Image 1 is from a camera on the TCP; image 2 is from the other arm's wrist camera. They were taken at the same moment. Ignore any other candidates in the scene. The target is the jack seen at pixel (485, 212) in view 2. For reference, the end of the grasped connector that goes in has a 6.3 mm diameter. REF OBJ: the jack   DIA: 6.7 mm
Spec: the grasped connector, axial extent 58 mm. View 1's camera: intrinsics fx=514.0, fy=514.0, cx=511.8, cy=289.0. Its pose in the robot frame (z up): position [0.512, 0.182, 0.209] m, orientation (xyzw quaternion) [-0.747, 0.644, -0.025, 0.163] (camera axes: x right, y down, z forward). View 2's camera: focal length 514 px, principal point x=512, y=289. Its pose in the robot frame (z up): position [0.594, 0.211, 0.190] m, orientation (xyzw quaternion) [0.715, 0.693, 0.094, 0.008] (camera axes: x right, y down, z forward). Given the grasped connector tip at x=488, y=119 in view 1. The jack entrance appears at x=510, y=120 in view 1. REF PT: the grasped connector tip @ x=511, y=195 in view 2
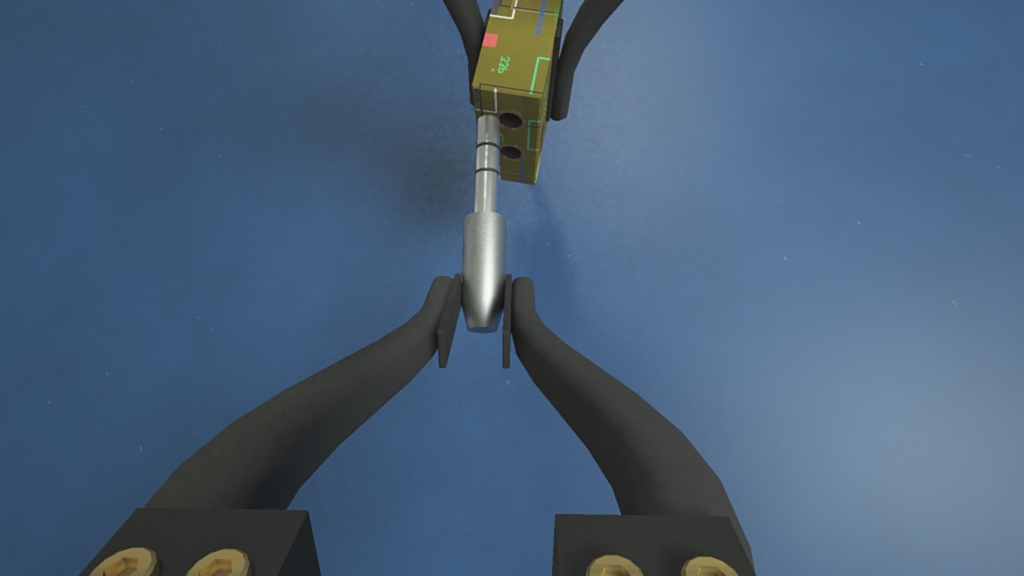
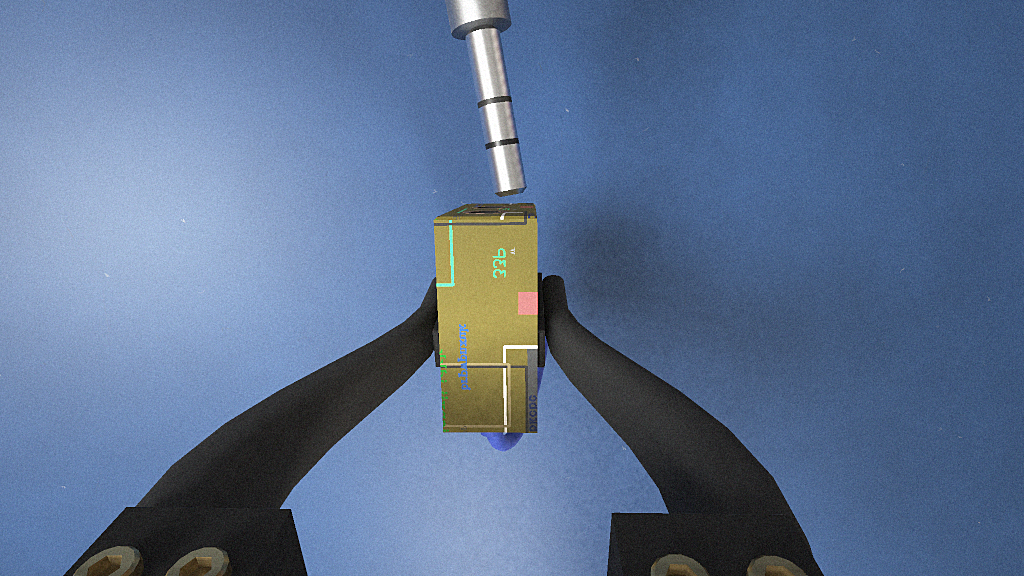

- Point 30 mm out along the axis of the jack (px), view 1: x=489, y=215
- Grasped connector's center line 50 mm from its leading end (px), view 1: x=483, y=296
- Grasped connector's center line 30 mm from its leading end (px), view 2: x=481, y=29
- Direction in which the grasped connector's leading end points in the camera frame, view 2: [0.18, 0.97, 0.17]
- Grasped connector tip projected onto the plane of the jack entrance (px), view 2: x=511, y=213
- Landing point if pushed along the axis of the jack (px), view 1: x=491, y=109

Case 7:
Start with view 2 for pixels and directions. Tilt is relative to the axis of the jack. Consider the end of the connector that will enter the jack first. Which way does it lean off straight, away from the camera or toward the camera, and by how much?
Toward the camera, 2.6°

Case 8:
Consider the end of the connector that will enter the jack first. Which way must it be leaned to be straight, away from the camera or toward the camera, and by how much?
Away from the camera, 2.6°

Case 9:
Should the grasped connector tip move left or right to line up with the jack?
Left

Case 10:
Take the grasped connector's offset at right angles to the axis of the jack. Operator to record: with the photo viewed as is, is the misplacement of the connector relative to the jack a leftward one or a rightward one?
Rightward

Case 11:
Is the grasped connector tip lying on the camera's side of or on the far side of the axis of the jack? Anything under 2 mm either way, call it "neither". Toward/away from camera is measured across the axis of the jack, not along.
Camera's side

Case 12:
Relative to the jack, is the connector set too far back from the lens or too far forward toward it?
Too far forward toward the lens, 4.0 mm.

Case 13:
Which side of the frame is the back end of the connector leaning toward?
Left

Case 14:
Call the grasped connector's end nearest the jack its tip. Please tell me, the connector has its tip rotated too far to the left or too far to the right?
Too far to the right.

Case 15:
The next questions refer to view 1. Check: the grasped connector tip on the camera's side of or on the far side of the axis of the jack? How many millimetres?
Camera's side, 2.7 mm
